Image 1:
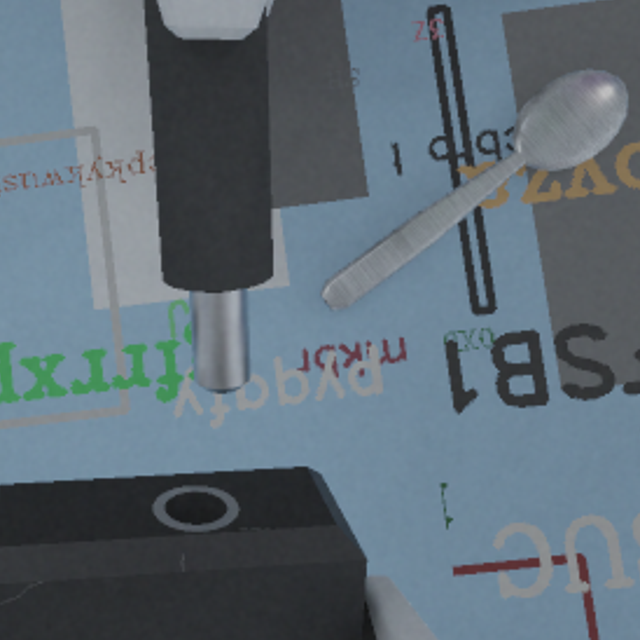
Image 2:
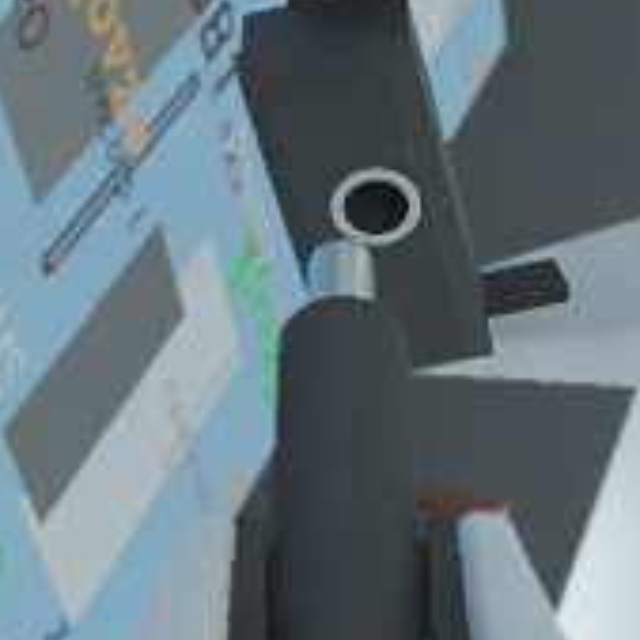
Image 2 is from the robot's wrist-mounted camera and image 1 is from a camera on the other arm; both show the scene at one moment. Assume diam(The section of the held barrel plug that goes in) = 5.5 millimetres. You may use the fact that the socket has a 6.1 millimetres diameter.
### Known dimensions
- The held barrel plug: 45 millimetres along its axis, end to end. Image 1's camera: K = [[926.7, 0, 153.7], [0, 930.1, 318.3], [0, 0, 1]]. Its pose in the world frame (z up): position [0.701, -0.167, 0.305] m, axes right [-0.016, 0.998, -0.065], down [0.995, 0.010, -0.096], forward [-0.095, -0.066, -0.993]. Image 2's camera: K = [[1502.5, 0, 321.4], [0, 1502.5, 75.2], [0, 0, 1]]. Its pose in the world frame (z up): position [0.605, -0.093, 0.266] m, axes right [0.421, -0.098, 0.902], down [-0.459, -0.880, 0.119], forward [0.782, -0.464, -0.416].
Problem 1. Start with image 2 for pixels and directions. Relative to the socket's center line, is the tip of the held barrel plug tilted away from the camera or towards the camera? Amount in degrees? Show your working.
If it were straight, the held barrel plug would be seen about 35° from end-on
It's seen about 38° from end-on
Its tail end leans 38 - 35 = 3° away from the camera, so its tip points towards the camera
Answer: towards, 3°
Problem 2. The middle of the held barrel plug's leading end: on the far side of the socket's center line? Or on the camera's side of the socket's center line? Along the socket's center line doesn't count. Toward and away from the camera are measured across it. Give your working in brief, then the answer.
Image 2: tip at (341, 259), socket at (376, 207)
Image 1: tip at (222, 385), socket at (195, 508)
Let g be the gap along the axis, d the offset away from image 2's camera, and s the offset to the right in image 2
s ≈ -3.3 mm
In image 2 it looks 4.3 mm out along the axis: 0.54 g + 0.84 d + 0.02 s = 4.3
In image 1 it looks 11.5 mm out along the axis: 0.86 g + 0.04 d - 0.51 s = 11.5
Solving: g = 11.5 mm, d = -2.2 mm
Answer: camera's side
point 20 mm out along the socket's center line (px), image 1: (196, 313)
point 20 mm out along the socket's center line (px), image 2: (383, 341)
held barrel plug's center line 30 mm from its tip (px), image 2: (345, 532)
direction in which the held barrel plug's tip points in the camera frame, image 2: [0.00, -0.51, 0.86]
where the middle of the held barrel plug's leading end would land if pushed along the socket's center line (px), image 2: (339, 187)
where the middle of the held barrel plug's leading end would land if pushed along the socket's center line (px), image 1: (221, 492)
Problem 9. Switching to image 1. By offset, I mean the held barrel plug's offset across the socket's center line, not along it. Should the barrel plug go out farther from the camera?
No
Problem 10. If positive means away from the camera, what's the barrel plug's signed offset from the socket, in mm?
+3.1 mm
